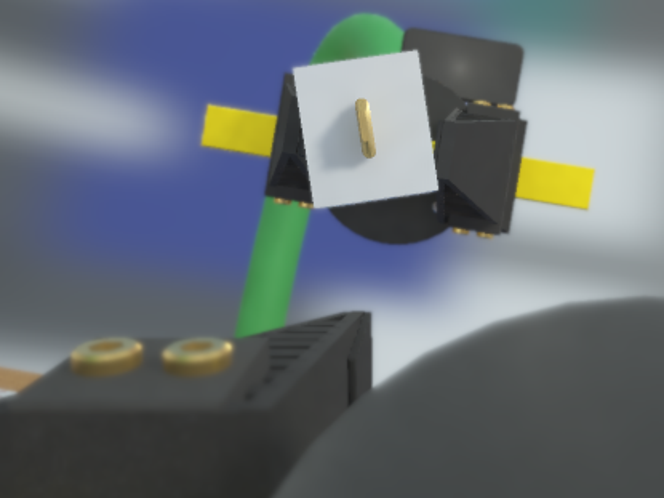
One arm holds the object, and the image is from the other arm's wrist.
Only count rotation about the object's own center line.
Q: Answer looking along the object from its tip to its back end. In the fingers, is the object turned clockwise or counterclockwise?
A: Counterclockwise

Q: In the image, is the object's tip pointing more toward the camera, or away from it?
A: Toward

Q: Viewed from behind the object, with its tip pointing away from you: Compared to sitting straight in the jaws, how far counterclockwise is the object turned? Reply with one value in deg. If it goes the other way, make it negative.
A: -18.1
